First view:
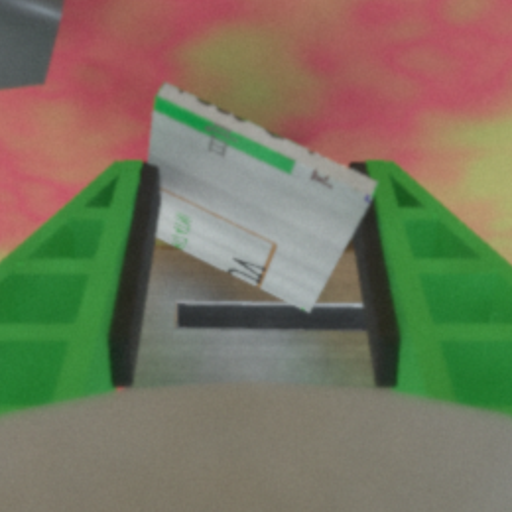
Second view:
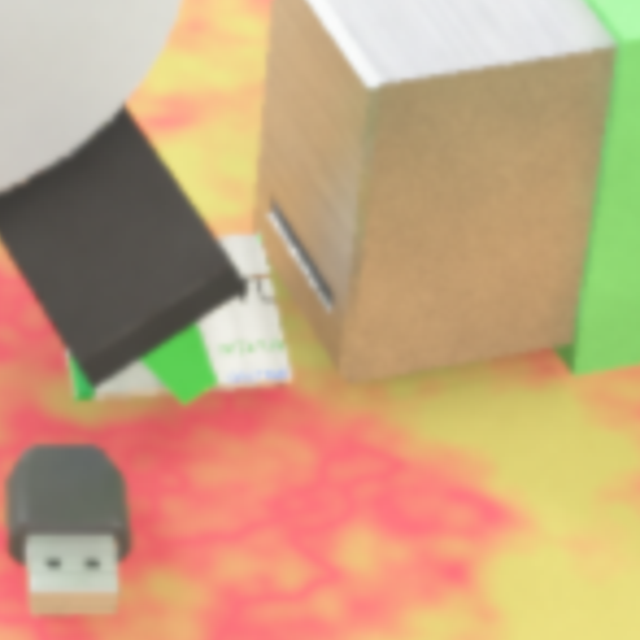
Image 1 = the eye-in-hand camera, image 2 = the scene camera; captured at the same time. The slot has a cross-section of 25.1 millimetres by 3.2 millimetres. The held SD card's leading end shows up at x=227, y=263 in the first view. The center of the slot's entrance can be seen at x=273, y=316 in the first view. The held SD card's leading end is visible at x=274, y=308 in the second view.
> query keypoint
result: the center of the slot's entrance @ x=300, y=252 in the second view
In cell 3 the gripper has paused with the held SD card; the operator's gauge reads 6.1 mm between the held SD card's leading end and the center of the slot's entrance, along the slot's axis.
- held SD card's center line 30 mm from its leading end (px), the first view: x=263, y=148
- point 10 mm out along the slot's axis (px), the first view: x=278, y=284
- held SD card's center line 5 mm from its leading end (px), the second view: x=241, y=311
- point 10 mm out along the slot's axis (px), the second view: x=236, y=263
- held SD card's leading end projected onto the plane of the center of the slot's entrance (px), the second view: x=313, y=301
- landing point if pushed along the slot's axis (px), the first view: x=226, y=283
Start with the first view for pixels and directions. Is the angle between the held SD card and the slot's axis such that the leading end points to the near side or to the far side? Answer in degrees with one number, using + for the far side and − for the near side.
+1
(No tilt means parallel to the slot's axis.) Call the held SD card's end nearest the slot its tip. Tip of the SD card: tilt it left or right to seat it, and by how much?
Right by 6°
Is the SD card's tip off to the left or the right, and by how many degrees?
The left, 6°
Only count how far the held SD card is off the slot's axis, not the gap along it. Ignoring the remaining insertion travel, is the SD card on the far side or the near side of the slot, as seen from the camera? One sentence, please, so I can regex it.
It is on the far side.
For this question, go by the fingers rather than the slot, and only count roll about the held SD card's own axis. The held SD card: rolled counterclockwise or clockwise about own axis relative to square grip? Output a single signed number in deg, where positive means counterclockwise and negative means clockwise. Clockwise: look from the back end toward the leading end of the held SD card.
-25
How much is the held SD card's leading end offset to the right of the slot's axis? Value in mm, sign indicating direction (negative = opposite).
-6.6
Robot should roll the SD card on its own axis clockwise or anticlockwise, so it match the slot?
anticlockwise
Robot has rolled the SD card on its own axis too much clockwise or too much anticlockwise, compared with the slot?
clockwise
